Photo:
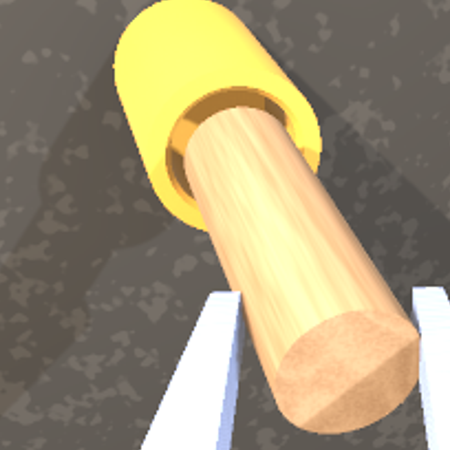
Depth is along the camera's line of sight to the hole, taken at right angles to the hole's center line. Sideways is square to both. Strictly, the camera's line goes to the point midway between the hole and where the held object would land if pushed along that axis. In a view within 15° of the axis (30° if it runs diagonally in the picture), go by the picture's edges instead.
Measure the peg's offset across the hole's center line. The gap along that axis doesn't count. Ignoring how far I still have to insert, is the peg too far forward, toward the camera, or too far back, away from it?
It's too far forward.
